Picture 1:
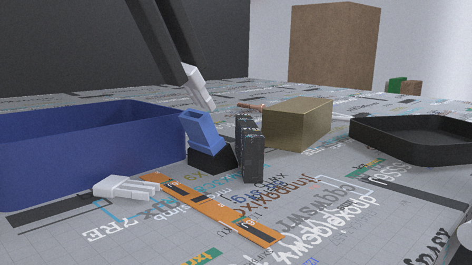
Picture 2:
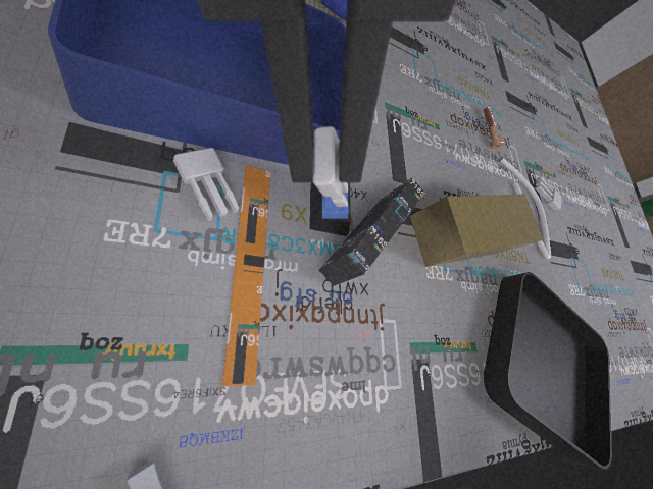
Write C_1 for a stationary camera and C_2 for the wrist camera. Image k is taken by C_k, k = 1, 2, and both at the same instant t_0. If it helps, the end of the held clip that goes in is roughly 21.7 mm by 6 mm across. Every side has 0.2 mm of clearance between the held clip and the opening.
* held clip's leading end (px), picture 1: (205, 105)
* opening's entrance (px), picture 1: (193, 114)
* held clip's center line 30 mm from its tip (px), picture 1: (190, 80)
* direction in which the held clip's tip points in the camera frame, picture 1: [0.34, 0.58, 0.74]
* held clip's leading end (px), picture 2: (342, 189)
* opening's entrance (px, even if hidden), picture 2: (336, 169)
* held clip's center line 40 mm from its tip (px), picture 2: (325, 158)
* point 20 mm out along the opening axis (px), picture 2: (337, 148)
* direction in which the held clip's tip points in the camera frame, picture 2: [0.23, 0.16, 0.96]
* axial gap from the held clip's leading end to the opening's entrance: 10.5 mm
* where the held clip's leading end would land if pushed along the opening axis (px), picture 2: (341, 198)
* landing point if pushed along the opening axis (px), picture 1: (210, 116)

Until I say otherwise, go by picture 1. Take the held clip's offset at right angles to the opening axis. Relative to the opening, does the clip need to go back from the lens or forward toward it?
Back from the lens, 15.6 mm.

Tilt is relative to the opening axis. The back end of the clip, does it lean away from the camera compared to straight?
No

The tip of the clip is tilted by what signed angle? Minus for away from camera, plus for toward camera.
-15.5°

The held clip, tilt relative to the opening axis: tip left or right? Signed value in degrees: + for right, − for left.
+6.2

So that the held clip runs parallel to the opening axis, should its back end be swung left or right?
right

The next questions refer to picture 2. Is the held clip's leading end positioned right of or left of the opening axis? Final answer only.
right

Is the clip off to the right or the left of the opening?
It's off to the right.

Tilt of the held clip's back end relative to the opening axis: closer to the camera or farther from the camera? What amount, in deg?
closer, 11.2°
